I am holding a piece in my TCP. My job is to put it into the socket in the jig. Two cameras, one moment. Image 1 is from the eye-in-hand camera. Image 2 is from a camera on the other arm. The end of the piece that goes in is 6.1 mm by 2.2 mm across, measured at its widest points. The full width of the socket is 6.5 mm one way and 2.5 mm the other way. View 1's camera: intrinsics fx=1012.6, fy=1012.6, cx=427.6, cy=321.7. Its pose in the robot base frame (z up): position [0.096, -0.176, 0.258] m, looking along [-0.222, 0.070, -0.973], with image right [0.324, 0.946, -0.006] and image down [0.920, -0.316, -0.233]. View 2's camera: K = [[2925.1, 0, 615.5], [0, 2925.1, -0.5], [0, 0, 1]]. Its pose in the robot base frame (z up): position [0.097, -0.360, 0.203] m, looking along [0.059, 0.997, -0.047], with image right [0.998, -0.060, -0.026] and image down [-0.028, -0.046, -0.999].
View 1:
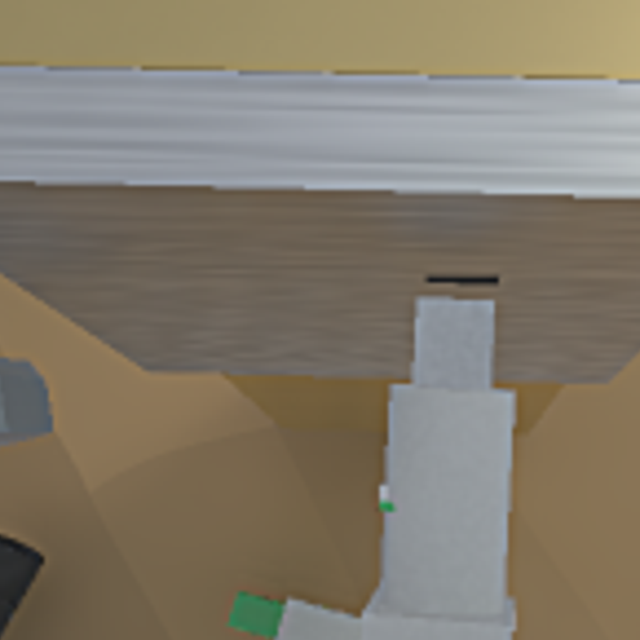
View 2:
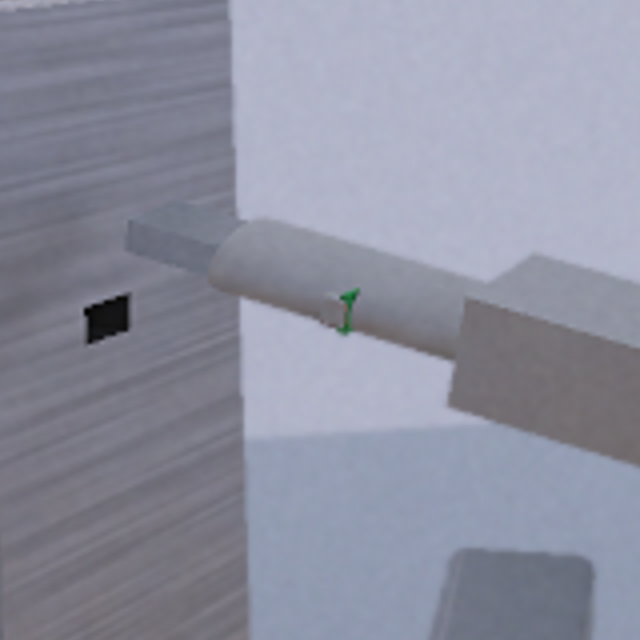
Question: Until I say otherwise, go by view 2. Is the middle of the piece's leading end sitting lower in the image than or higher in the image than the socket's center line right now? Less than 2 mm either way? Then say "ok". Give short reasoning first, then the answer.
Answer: Tip at x=148, y=224, socket at x=108, y=318
Gap along the axis ≈ 3.5 mm
Pushed straight in, it lands at x=101, y=223
Its miss has a component of 94.6 px up in the image
Scale that way ≈ 15.16 px/mm
Offset = 94.6 / 15.16 = 6.2 mm
So: higher
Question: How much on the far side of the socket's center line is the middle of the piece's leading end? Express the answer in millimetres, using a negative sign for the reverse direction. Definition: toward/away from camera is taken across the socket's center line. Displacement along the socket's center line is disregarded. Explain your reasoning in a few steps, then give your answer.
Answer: View 2: tip at x=148, y=224, socket at x=108, y=318
View 1: tip at x=456, y=299, socket at x=462, y=279
Let g be the gap along the axis, d the offset away from view 2's camera, and s the offset downward in view 2
s ≈ -6.2 mm
In view 2 it looks 2.4 mm out along the axis: 0.89 g + 0.45 d + 0.01 s = 2.4
In view 1 it looks -0.4 mm across the axis (right is positive): 0.99 d - 0.17 s = -0.4
Solving: g = 3.5 mm, d = -1.5 mm
So: -1.5
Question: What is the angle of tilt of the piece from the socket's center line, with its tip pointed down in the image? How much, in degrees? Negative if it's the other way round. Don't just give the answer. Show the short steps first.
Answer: Tip at x=148, y=224
30 mm back along its center line: x=567, y=350
If it were straight, that would be at x=582, y=230
The difference has a component of 120.9 px down in the image
At about 16.02 px/mm, that's 120.9 / 16.02 = 7.5 mm
Its back end leans asin(7.5 / 30) = 14° that way, so its tip points up in the image
So: -14
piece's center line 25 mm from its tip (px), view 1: x=441, y=609
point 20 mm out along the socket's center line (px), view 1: x=457, y=513
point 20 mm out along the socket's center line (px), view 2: x=389, y=325
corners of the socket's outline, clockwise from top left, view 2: x=84, y=307, x=129, y=292, x=130, y=329, x=86, y=345
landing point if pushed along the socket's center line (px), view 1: x=457, y=258
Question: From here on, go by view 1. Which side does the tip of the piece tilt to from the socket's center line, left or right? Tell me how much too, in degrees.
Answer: right, 2°
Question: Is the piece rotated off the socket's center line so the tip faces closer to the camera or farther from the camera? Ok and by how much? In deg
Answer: closer, 15°
